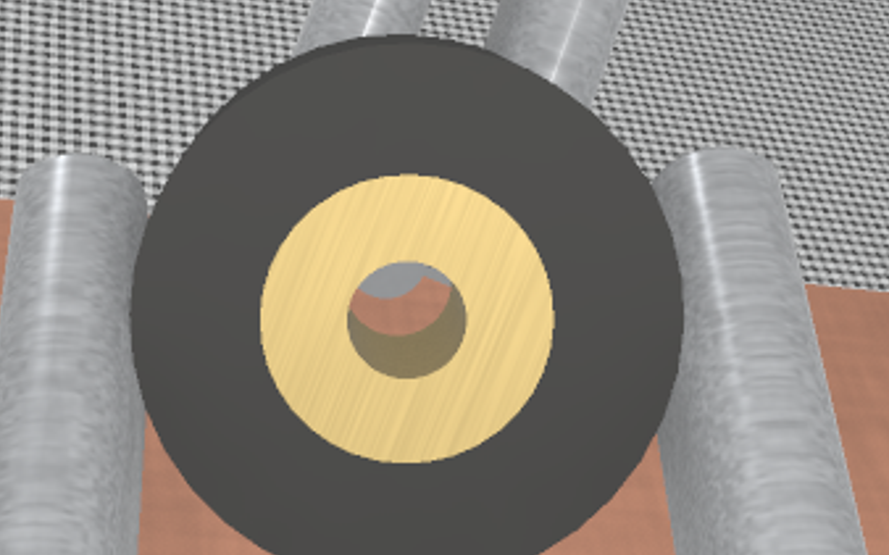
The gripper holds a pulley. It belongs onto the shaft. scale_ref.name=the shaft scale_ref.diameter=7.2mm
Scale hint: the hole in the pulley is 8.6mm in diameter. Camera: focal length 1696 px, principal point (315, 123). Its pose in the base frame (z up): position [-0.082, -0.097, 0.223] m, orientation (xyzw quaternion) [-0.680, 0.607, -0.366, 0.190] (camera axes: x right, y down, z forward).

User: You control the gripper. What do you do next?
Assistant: It's lined up and straight, so slide it straight on.
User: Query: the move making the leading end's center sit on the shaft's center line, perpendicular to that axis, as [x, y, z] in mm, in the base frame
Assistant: [-0.2, 0.3, -0.3]
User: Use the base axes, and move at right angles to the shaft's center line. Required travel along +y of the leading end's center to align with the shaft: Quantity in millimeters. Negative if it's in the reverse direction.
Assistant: 0
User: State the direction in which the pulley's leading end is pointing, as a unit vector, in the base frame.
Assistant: [0.80, -0.16, -0.58]
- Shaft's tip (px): (386, 257)
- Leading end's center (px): (397, 282)
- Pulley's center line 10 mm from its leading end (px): (404, 309)
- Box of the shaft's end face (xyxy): [344, 216, 427, 298]
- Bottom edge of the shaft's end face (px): (386, 298)
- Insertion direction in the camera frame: [0.00, -0.11, 0.99]
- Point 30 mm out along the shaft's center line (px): (405, 338)
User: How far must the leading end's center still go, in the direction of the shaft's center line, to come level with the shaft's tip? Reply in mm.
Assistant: Unclear when looking along the axis: probably 8 to 24 mm. A side view would settle it.
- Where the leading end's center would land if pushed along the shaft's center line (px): (390, 254)
